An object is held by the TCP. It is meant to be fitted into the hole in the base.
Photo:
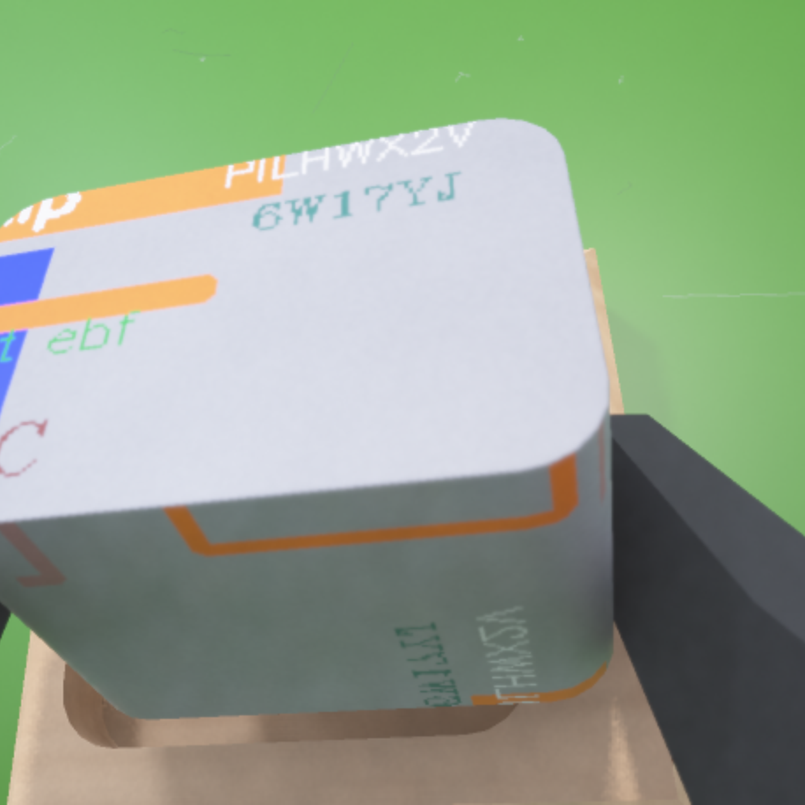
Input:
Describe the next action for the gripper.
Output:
Tilt the object's back end 12 degrees toward the bottom of the picture, pivoting on its leading end. Shift the object 11 mm to the left. Then slide it straight in.
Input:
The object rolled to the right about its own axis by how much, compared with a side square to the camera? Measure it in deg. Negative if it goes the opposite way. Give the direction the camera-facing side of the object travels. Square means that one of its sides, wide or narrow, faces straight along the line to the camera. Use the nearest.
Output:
-22
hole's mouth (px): (283, 569)
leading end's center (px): (345, 544)
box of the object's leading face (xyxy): [91, 385, 624, 722]
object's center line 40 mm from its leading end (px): (251, 328)
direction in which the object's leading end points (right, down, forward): [0.25, 0.63, 0.74]
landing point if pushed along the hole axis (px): (361, 565)
